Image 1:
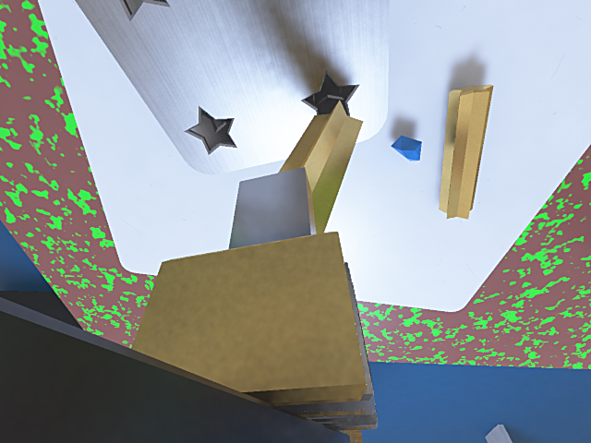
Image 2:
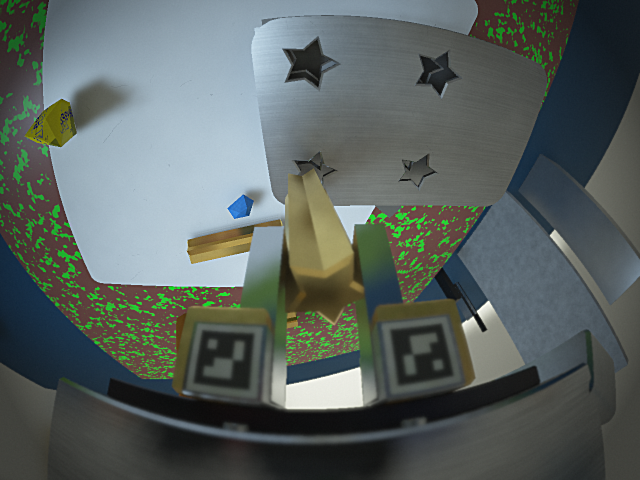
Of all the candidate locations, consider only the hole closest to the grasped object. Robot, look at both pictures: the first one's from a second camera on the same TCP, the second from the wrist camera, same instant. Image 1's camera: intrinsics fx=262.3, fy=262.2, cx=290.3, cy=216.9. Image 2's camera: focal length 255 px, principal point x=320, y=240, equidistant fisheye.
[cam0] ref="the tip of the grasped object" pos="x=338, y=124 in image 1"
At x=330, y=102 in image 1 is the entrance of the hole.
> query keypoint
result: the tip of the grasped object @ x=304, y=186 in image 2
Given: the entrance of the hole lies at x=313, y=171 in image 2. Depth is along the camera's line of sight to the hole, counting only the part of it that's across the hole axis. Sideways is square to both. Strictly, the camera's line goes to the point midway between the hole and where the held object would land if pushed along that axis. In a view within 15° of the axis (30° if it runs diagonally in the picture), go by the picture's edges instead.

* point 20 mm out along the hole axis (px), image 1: x=336, y=121
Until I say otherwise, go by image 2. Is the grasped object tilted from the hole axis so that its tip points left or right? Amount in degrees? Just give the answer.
left, 4.8°
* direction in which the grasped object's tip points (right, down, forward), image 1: [0.34, -0.69, 0.64]
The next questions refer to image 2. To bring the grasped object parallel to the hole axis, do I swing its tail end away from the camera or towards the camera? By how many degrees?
away, 20.5°
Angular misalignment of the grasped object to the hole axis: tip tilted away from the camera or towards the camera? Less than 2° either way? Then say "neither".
away
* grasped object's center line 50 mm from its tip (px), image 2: x=311, y=221
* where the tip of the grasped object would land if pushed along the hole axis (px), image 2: x=304, y=173
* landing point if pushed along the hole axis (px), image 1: x=334, y=111
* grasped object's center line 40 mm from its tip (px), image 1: x=315, y=172
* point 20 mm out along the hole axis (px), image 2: x=313, y=191
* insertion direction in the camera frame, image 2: [-0.02, -0.75, 0.66]
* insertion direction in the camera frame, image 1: [-0.02, -0.75, 0.66]
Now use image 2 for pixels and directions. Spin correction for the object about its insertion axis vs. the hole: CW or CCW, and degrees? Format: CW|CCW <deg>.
CCW 11.1
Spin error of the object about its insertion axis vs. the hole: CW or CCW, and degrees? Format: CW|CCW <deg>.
CW 11.1
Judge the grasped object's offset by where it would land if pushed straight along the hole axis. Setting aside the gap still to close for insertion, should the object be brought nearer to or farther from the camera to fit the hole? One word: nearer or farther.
nearer
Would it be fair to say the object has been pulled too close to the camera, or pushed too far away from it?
pushed
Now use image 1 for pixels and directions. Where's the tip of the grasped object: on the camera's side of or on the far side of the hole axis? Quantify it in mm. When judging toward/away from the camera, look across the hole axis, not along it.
far side, 5 mm
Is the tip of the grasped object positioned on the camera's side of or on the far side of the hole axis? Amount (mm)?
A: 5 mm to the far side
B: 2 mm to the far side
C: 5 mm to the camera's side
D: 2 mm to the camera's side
A
